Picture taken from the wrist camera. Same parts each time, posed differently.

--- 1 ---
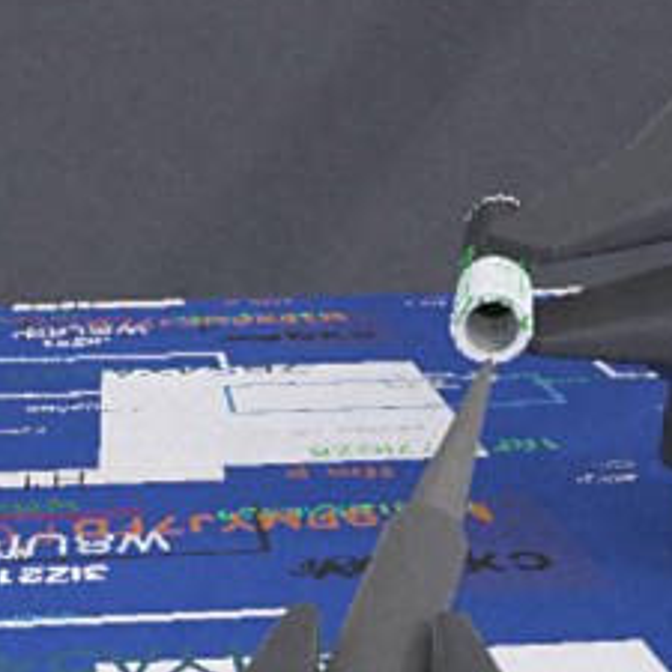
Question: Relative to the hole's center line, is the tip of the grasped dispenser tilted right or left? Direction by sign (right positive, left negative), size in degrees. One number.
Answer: 6
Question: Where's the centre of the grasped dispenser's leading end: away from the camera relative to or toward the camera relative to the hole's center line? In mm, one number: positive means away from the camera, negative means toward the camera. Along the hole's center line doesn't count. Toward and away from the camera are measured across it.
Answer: 0.6
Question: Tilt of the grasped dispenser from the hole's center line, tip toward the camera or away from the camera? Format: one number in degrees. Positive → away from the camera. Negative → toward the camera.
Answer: 0
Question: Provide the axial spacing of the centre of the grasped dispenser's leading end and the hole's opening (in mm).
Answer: 13.2 mm

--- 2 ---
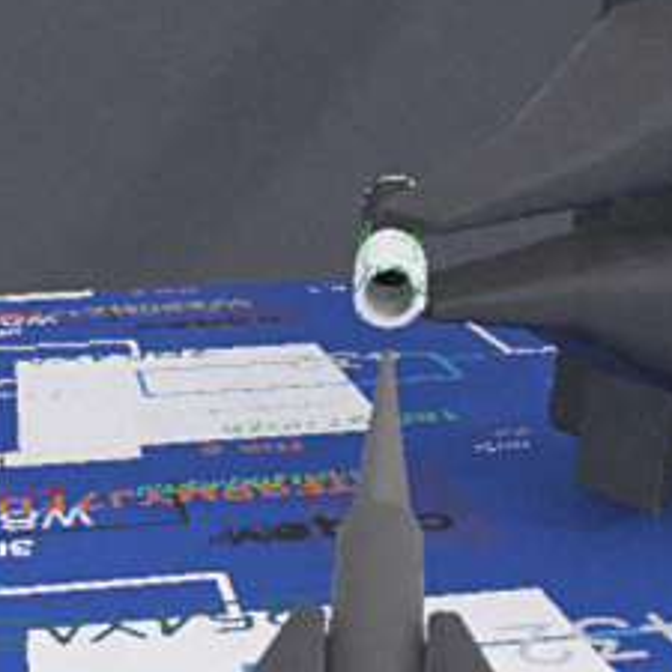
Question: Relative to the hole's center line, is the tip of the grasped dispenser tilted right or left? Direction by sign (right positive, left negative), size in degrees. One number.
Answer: 0
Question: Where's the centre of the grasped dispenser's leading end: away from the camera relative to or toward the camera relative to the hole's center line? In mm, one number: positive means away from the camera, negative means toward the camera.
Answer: 0.0
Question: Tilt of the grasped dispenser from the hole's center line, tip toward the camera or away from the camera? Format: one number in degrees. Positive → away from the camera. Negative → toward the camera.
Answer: 0
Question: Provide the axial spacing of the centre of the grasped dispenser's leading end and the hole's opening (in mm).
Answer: 27.5 mm

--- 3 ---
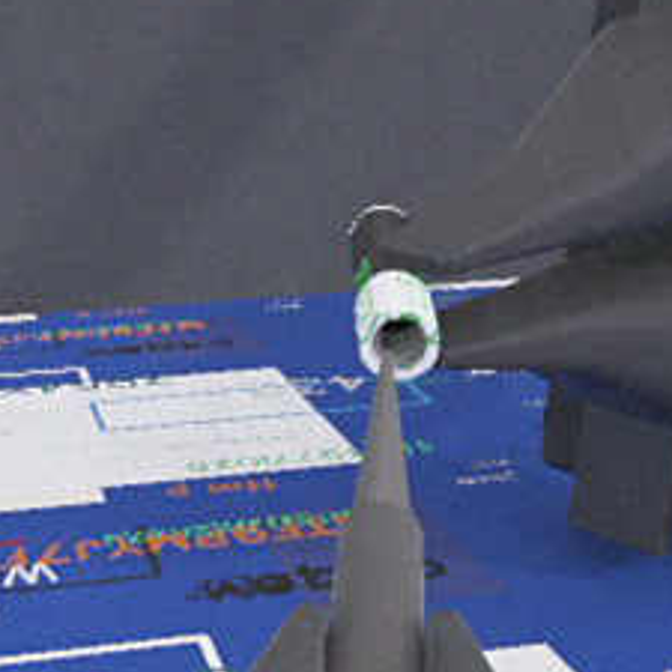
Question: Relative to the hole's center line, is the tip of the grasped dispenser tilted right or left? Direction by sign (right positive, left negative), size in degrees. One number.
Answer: 3
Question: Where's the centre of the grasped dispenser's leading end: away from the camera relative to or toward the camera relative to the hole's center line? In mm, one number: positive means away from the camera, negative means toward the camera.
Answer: -0.6
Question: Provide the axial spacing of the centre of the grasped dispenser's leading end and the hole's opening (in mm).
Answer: 4.9 mm

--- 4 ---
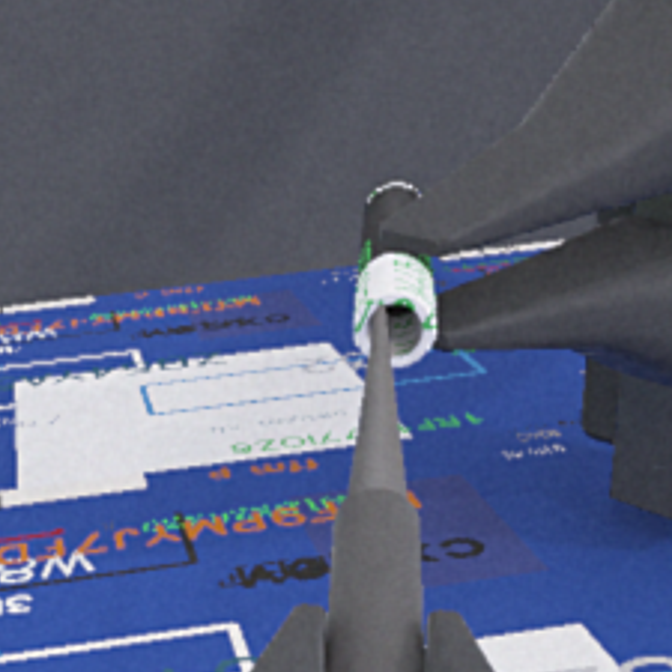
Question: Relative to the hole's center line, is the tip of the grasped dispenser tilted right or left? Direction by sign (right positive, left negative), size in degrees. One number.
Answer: 0
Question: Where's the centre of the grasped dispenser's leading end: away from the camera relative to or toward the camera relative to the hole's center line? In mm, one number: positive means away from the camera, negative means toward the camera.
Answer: -4.1
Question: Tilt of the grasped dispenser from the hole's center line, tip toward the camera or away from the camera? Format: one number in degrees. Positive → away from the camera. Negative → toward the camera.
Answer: -3
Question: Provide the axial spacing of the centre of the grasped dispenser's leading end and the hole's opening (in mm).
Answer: 2.6 mm
